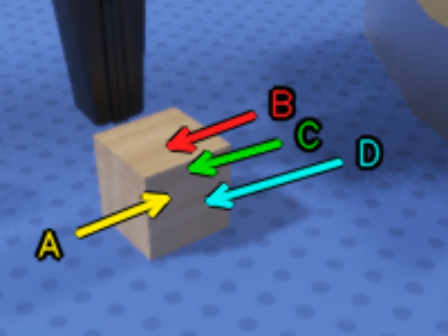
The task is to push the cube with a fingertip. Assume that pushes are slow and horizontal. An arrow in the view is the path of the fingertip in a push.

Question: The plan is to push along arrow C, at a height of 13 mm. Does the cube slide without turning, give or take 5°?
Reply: Yes
